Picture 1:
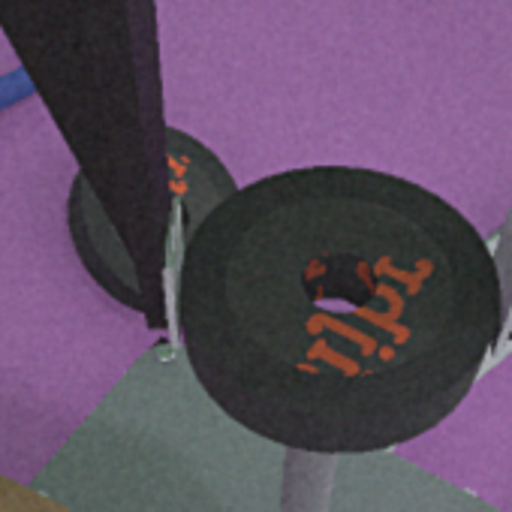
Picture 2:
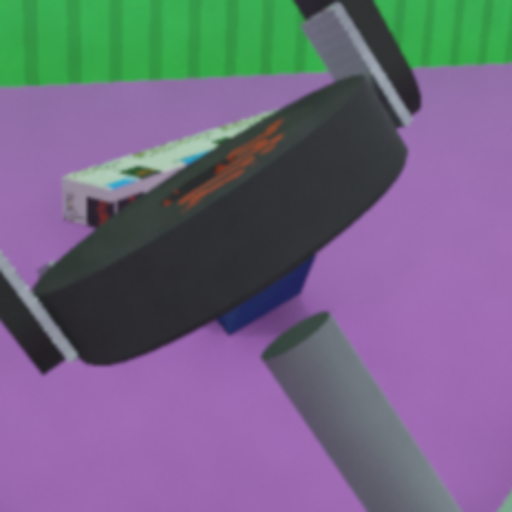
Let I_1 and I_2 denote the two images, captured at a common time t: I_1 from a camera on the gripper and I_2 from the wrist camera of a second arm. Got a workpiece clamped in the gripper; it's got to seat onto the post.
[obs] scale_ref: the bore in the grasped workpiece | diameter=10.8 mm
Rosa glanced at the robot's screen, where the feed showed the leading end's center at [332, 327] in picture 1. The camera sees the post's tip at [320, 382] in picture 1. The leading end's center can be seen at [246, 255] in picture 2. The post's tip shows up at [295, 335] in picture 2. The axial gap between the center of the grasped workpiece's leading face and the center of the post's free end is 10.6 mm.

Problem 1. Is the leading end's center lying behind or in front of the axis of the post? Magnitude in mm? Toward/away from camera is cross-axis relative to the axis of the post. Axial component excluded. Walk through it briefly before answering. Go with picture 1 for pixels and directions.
Picture 1: leading end at [332, 327], post at [320, 382]
Picture 2: leading end at [246, 255], post at [295, 335]
Let g be the gap along the axis, d the offset away from picture 1's camera, and s the offset to the right in picture 1
s ≈ 0.6 mm
In picture 1 it looks 8.4 mm out along the axis: 0.59 g + 0.8 d = 8.4
In picture 2 it looks 10.9 mm out along the axis: 0.97 g + 0.23 d + 0.01 s = 10.9
Solving: g = 10.6 mm, d = 2.7 mm
Answer: 2.7 mm behind

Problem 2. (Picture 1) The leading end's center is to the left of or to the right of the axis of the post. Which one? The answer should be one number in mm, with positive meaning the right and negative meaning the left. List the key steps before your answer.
Leading end at [332, 327], post at [320, 382]
Gap along the axis ≈ 10.6 mm
Pushed straight on, it lands at [326, 370]
Its miss has a component of 4.0 px to the right
Scale that way ≈ 6.23 px/mm
Offset = 4.0 / 6.23 = 0.6 mm
Answer: 0.6

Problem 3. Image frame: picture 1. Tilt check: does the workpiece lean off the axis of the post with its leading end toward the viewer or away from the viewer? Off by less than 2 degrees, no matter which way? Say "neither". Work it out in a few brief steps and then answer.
If it were straight, the workpiece would be seen about 40° from end-on
It's seen about 39° from end-on
Its rear end leans 40 - 39 = 1° toward the viewer, so its leading end points away from the viewer
Answer: neither
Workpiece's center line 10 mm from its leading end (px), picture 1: [339, 282]
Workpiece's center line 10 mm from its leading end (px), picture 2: [198, 182]
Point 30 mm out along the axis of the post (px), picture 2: [146, 115]
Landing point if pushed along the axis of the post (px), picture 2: [295, 328]

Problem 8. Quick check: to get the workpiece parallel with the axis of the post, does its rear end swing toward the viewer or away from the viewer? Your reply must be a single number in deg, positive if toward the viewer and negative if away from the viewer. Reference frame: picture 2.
-1

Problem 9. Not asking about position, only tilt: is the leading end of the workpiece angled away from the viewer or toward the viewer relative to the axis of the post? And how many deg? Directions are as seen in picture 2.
1 degree away
